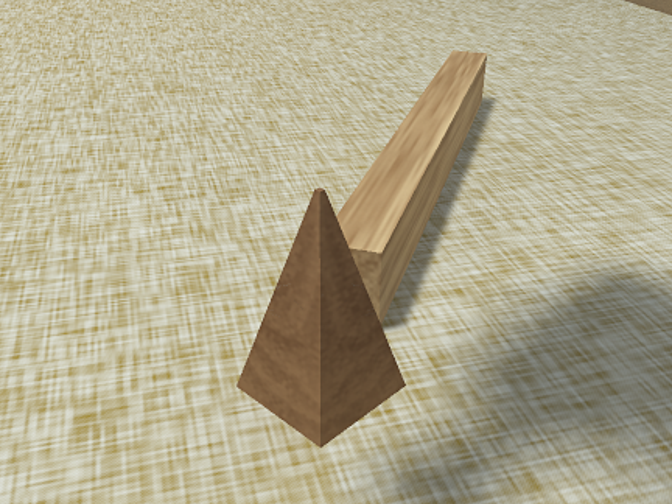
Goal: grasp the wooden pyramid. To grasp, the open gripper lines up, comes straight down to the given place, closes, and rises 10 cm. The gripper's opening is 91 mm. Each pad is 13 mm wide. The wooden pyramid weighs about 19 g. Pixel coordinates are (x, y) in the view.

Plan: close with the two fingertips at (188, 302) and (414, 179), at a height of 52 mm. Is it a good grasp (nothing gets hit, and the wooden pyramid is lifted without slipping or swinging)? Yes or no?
Yes
